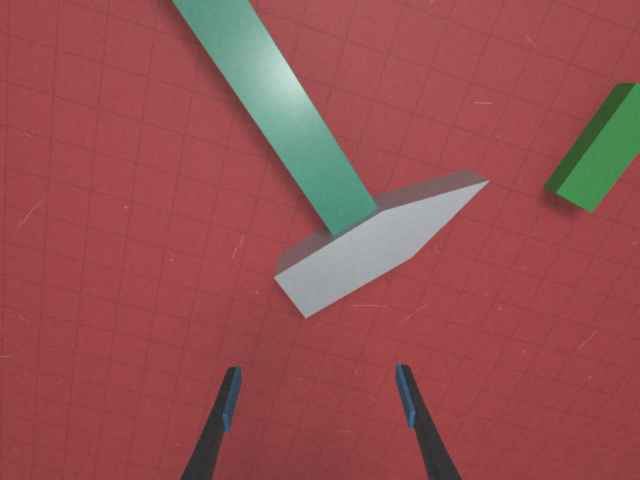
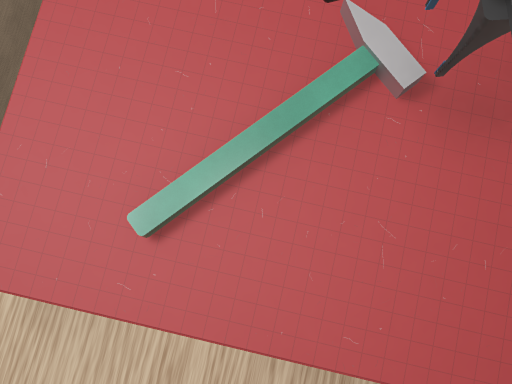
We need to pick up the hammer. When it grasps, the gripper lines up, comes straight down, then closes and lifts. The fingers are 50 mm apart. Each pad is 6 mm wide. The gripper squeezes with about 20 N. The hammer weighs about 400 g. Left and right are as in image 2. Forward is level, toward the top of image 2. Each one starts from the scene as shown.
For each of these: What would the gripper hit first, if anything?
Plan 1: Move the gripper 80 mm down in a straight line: The table
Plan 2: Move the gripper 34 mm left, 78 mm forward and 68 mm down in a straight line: The hammer
